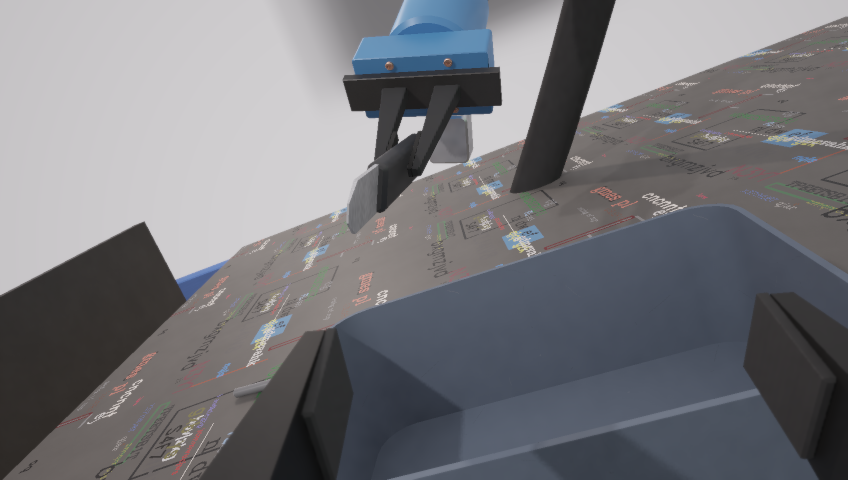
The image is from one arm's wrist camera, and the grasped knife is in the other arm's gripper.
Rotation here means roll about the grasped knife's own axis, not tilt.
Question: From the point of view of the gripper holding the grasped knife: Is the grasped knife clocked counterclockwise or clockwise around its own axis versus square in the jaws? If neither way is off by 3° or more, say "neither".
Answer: Counterclockwise

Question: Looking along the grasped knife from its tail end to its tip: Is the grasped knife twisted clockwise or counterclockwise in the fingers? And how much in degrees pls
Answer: Counterclockwise, 8°

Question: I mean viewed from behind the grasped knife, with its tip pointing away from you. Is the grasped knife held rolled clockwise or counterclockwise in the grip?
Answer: Counterclockwise
